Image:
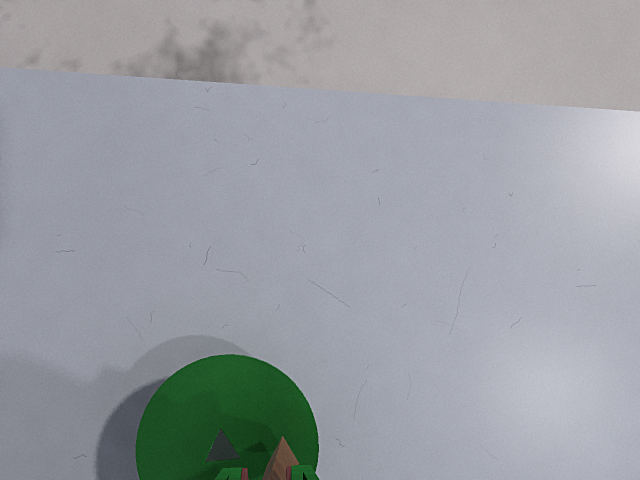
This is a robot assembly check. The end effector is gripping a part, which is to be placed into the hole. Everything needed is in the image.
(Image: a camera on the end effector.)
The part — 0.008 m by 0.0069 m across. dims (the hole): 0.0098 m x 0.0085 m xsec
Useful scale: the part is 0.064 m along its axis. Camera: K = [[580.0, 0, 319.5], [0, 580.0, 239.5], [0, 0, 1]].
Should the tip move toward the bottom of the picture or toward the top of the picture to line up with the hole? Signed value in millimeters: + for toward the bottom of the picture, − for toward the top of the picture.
1
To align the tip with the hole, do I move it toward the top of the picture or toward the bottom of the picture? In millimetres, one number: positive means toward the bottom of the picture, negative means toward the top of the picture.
1
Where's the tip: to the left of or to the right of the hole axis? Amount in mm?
Right, 17 mm
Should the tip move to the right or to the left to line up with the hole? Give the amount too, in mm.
Left, 17 mm
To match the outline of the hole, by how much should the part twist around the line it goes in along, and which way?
Anticlockwise, 3°.
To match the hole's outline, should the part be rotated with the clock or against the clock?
against
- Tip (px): (283, 454)
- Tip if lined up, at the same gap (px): (216, 457)
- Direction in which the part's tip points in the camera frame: [0.00, 0.12, 0.99]
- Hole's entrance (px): (221, 450)
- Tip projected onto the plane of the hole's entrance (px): (284, 446)
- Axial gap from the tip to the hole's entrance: 8 mm
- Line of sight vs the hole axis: 15 degrees
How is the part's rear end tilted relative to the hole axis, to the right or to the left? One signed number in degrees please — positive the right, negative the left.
-1
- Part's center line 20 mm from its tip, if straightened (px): (278, 476)
